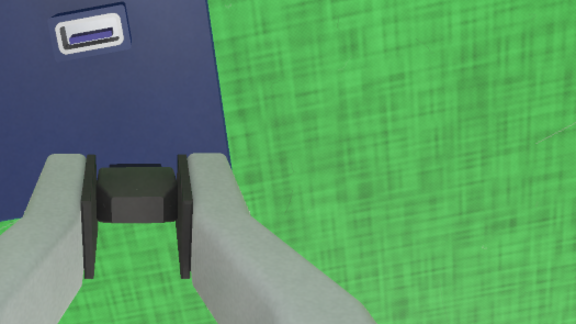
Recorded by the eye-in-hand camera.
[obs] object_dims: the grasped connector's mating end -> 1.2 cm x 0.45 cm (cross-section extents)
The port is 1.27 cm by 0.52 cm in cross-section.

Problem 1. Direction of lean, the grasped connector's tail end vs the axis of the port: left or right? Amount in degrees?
Right, 1°
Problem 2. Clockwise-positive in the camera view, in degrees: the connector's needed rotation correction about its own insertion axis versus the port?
-10°
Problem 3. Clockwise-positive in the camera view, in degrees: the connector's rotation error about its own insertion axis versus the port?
10°
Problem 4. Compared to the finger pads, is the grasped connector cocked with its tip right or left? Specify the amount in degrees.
Left, 1°
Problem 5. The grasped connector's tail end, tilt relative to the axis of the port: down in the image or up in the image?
Up
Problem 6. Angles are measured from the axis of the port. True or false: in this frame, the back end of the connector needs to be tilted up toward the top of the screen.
False
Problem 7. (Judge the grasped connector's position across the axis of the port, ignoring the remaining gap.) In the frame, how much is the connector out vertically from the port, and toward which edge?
31.5 mm, toward the bottom edge
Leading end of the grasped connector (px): (135, 173)
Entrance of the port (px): (89, 33)
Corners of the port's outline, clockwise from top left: (58, 27), (115, 16), (119, 40), (63, 50)
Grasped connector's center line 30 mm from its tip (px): (137, 209)
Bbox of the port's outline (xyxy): [58, 16, 119, 50]
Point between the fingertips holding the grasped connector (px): (136, 190)
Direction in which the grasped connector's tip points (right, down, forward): [-0.01, -0.23, 0.97]
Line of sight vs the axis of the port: 6°
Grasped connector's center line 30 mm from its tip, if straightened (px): (135, 216)
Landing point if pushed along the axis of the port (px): (135, 171)
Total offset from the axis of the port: 33.1 mm
